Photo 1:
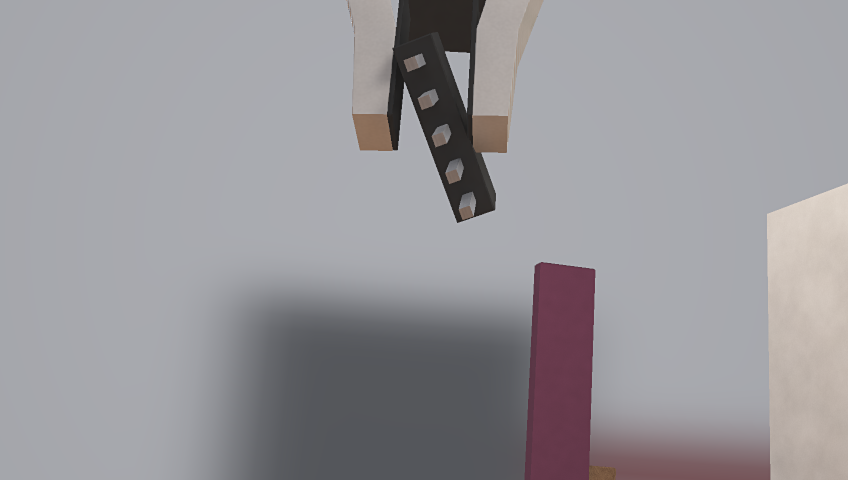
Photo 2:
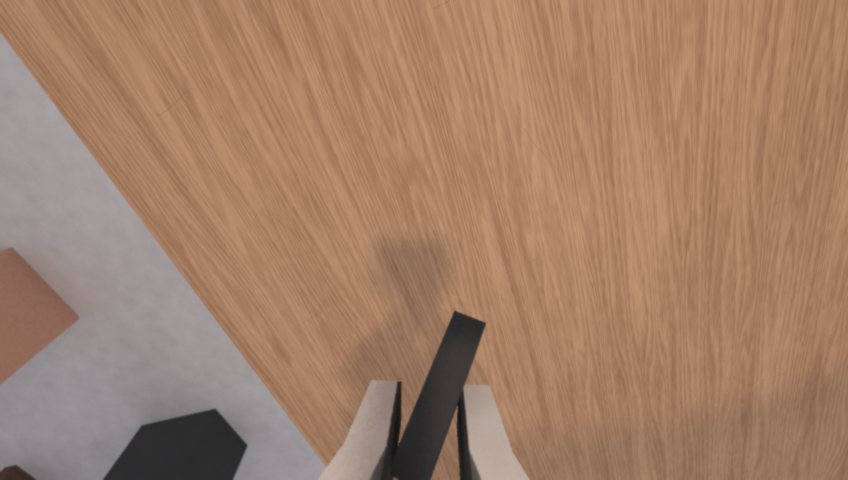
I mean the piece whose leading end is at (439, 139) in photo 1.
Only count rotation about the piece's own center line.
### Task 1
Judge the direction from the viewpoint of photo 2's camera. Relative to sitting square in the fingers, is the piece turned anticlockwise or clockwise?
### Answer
clockwise
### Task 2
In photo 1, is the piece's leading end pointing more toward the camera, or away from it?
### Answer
toward
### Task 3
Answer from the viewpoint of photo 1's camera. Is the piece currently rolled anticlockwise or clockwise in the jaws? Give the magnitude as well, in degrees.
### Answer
21° anticlockwise
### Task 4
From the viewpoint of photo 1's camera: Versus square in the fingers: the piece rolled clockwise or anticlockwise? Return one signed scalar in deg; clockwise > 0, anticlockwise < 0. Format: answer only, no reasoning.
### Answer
-21
